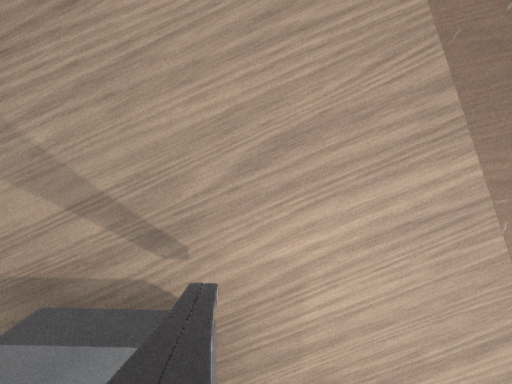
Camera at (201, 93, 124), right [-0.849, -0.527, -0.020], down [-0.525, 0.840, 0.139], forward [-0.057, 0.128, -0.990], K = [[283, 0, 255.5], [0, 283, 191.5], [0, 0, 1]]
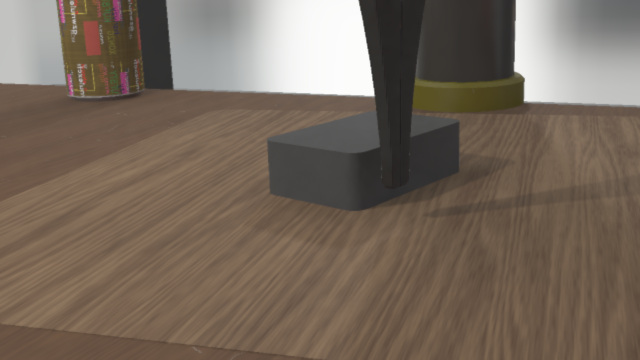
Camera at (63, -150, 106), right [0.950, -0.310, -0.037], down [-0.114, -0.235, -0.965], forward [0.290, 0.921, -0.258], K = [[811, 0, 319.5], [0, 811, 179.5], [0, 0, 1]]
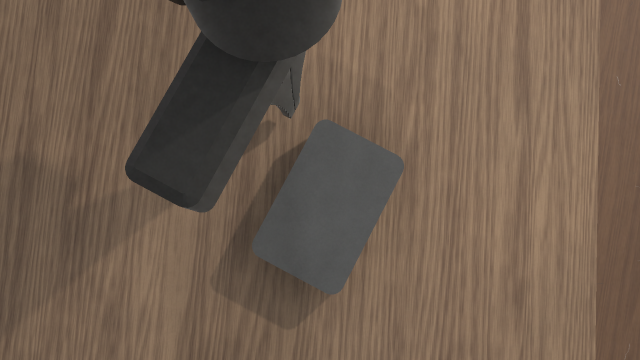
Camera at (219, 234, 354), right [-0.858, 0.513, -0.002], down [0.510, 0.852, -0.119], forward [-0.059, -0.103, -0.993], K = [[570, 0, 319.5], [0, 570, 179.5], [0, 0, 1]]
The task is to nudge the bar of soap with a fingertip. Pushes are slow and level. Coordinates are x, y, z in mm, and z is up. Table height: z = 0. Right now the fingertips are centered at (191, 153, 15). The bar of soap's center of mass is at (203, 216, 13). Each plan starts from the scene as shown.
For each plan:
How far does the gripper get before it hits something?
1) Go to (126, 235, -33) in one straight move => About 18 mm
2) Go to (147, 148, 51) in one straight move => All the way
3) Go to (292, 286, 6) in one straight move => About 43 mm
